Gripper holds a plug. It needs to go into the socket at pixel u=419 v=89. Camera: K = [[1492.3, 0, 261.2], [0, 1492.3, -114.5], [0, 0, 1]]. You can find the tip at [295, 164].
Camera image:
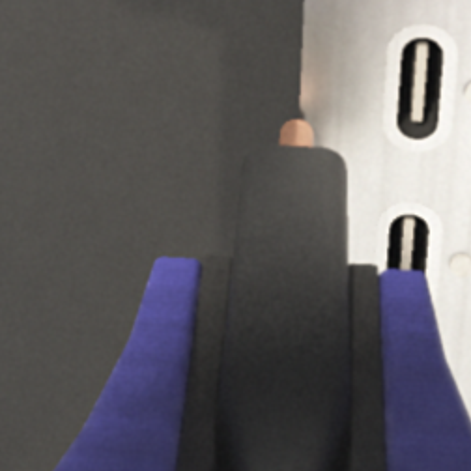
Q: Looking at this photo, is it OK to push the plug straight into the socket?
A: Not yet. Shift the plug 9.3 mm right and 6.5 mm toward the camera. Then slide it straight in.
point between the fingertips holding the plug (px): [288, 312]
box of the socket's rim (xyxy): [396, 37, 443, 139]
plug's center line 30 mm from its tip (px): [282, 443]
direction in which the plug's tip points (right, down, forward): [0.05, -0.37, 0.93]
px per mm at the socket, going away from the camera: 11.4
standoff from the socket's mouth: 1.2 mm
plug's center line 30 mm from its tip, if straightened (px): [266, 451]
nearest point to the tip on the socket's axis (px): [420, 97]
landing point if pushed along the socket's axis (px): [296, 156]
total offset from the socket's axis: 11.4 mm
